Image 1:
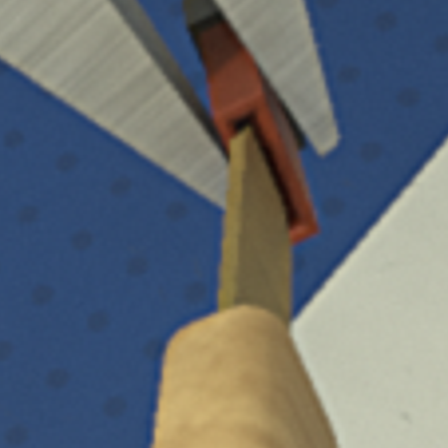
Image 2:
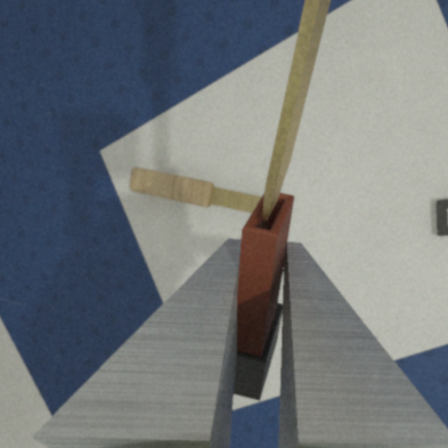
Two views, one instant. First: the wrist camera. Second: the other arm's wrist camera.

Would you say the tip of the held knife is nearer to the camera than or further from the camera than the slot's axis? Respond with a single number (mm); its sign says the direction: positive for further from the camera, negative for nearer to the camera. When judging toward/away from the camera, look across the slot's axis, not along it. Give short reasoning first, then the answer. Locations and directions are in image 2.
Image 2: tip at (270, 209), slot at (271, 209)
Image 1: tip at (262, 167), slot at (268, 177)
Let g be the gap along the axis, d the offset away from image 2's camera, and s the offset to the right in image 2
s ≈ -0.2 mm
In image 2 it looks 0.0 mm out along the axis: 0.89 g + 0.45 d = 0.0
In image 1 it looks -1.3 mm out along the axis: 0.35 g + 0.88 d + 0.33 s = -1.3
Solving: g = 0.9 mm, d = -1.8 mm
Answer: -1.8
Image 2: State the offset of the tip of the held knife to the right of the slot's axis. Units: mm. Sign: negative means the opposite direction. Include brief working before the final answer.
Tip at (270, 209), slot at (271, 209)
Gap along the axis ≈ 0.9 mm
Pushed straight in, it lands at (269, 213)
Its miss has a component of 0.9 px to the left
Scale that way ≈ 4.77 px/mm
Offset = 0.9 / 4.77 = 0.2 mm
Answer: -0.2
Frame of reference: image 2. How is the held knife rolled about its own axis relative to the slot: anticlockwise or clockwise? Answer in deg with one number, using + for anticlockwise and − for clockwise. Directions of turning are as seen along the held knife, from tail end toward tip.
0
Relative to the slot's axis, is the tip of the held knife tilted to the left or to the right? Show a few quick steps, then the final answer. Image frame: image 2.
Tip at (270, 209)
30 mm back along its center line: (308, 44)
If it were straight, that would be at (289, 39)
The difference has a component of 19.5 px to the right
At about 6.33 px/mm, that's 19.5 / 6.33 = 3.1 mm
Its tail end leans asin(3.1 / 30) = 6° that way, so its tip points to the left
Answer: left
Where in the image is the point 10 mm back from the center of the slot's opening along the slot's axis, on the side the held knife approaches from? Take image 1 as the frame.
(275, 206)
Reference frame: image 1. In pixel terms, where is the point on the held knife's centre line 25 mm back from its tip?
(259, 255)
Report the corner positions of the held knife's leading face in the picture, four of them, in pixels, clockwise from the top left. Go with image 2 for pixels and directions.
(273, 199), (277, 200), (266, 221), (262, 219)
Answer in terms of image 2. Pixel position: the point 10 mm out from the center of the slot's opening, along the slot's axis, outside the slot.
(276, 163)
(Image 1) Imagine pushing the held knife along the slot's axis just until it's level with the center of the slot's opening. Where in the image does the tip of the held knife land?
(262, 164)
